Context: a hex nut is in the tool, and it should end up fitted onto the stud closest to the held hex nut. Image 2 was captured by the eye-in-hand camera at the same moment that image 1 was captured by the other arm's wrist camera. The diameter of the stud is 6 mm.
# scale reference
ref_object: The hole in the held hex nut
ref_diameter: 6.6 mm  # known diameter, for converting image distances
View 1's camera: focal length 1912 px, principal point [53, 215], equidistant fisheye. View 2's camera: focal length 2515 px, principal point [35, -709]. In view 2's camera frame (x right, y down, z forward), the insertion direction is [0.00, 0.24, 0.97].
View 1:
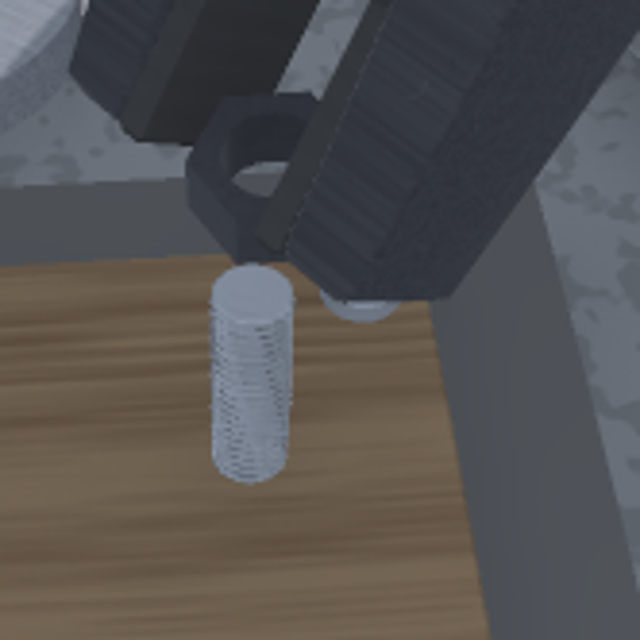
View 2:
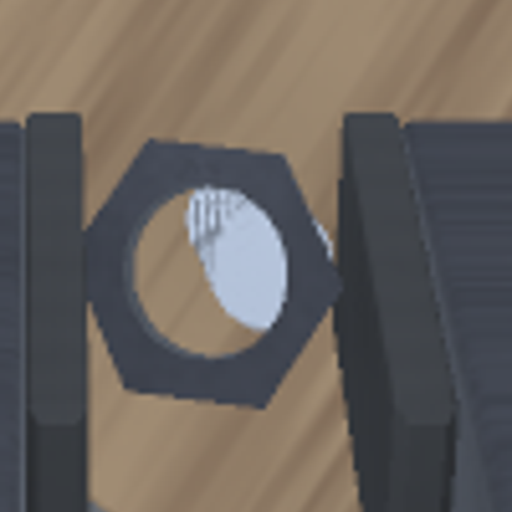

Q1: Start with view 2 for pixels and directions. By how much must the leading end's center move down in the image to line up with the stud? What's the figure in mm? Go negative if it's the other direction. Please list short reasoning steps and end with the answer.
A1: Leading end at [212, 270], stud at [272, 266]
Gap along the axis ≈ 12.4 mm
Pushed straight on, it lands at [194, 233]
Its miss has a component of 33.2 px up in the image
Scale that way ≈ 22.65 px/mm
Offset = 33.2 / 22.65 = 1.5 mm
Answer: 1.5
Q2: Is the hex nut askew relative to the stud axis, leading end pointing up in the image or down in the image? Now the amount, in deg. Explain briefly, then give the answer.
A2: Leading end at [212, 270]
10 mm back along its center line: [197, 271]
If it were straight, that would be at [230, 307]
The difference has a component of 34.8 px up in the image
At about 27.75 px/mm, that's 34.8 / 27.75 = 1.3 mm
Its tail end leans asin(1.3 / 10) = 7° that way, so its leading end points down in the image
Answer: Down, 7 deg
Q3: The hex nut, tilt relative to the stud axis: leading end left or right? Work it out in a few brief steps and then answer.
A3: Leading end at [212, 270]
10 mm back along its center line: [197, 271]
If it were straight, that would be at [230, 307]
The difference has a component of 31.9 px left
At about 26.04 px/mm, that's 31.9 / 26.04 = 1.2 mm
Its tail end leans asin(1.2 / 10) = 7° that way, so its leading end points right
Answer: Right
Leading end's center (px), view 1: [274, 202]
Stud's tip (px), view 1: [252, 292]
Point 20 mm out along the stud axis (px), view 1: [255, 73]
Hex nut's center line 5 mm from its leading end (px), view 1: [274, 155]
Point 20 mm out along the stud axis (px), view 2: [319, 338]
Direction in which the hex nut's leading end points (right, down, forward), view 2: [0.12, 0.36, 0.93]
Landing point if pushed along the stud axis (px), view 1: [271, 332]
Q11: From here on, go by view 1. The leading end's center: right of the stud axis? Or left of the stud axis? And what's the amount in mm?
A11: Right, 1.3 mm
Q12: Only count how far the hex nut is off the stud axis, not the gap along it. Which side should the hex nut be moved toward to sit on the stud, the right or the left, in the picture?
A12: left
